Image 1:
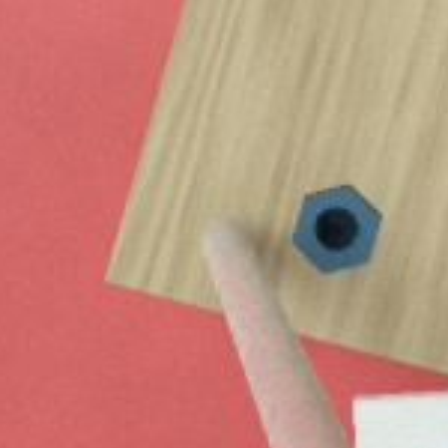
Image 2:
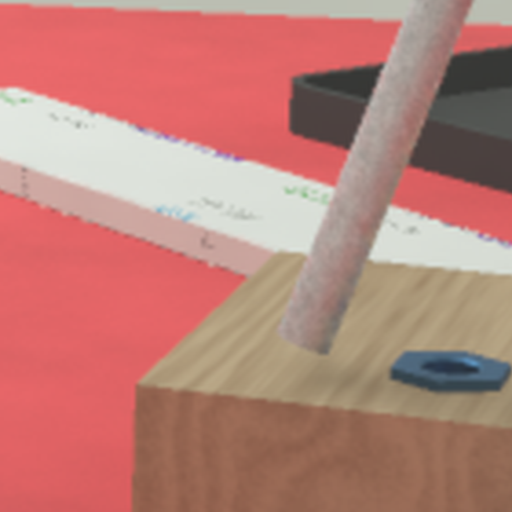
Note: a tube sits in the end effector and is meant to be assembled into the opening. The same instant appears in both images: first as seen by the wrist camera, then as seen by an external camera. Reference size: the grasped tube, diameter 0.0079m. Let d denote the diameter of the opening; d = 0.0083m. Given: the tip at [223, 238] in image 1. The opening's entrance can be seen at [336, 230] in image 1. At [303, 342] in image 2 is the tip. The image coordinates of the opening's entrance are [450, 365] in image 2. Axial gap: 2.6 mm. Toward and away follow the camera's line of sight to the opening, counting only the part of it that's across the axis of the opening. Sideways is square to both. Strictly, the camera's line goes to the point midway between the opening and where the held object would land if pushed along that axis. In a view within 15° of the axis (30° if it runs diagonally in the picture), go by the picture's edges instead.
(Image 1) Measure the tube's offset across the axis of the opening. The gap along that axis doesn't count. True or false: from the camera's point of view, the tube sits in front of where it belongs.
False
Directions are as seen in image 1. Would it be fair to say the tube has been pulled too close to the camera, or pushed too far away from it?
pushed
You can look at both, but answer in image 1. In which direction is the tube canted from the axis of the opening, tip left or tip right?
left
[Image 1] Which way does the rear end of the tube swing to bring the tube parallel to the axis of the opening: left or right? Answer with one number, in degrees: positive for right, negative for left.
-17
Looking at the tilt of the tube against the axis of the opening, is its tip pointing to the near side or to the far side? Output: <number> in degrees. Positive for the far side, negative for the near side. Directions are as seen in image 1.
11
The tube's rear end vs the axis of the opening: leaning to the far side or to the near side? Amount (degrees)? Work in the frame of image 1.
near side, 11°
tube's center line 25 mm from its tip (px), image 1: [241, 281]
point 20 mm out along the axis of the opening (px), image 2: [456, 226]
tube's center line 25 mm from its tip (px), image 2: [369, 180]
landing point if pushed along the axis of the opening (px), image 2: [302, 360]
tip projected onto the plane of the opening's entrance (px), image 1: [226, 233]
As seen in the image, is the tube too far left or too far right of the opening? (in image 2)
Too far left
